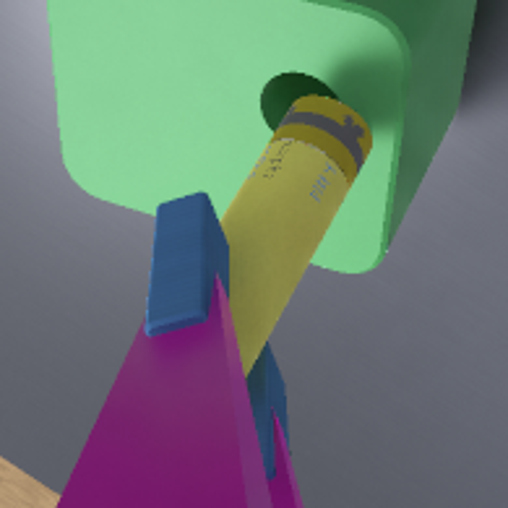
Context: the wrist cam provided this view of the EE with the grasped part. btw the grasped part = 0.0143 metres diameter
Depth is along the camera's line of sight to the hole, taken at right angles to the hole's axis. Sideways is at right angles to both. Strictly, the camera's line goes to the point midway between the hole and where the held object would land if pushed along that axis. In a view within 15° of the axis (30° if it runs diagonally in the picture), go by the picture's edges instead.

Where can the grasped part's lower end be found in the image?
(331, 127)
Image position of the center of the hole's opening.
(301, 111)
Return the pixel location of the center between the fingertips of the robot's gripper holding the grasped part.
(223, 299)
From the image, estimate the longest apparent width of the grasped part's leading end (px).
91 px
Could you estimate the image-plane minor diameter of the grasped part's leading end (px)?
55 px
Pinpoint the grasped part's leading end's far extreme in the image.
(315, 149)
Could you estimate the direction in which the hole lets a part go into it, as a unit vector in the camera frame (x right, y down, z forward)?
[0.41, -0.57, 0.71]
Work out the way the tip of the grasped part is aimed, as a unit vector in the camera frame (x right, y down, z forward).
[0.45, -0.71, 0.53]
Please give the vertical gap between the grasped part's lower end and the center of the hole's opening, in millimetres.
6.1 mm
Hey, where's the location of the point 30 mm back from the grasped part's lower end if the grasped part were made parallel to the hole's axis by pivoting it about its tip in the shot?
(257, 244)
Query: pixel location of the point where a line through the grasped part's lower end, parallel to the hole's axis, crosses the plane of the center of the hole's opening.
(344, 107)
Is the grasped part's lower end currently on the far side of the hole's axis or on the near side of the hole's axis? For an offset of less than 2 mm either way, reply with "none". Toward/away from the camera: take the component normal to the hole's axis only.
Near side
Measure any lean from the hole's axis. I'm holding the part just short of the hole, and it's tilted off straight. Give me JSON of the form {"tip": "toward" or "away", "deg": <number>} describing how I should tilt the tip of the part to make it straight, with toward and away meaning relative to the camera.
{"tip": "away", "deg": 13}
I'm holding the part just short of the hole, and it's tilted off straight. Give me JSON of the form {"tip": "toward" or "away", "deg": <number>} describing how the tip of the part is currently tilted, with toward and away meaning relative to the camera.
{"tip": "toward", "deg": 13}
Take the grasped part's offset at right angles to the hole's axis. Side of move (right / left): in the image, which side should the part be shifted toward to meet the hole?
Left
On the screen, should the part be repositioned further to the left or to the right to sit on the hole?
It should be repositioned further to the left.
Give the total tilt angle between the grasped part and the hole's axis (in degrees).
14°
